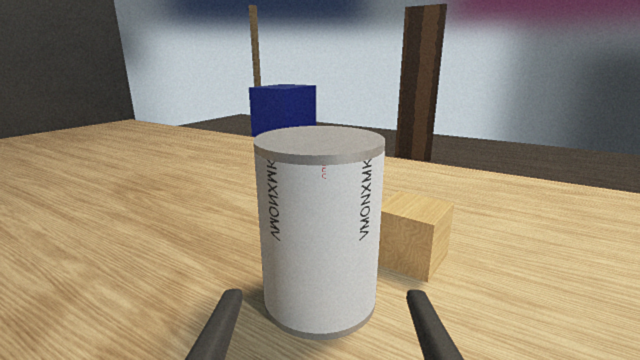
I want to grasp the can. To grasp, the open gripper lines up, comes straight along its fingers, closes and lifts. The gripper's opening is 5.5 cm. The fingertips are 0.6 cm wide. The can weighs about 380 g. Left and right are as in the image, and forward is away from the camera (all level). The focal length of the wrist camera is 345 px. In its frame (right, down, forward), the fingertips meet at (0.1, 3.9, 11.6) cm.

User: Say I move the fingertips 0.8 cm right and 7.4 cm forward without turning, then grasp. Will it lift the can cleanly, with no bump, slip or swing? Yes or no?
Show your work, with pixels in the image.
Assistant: Open fingertips: (285, 206) and (387, 206)
Their height above the table: 7.8 cm
Way in: a finger hits the can at (283, 215).
Answer: No
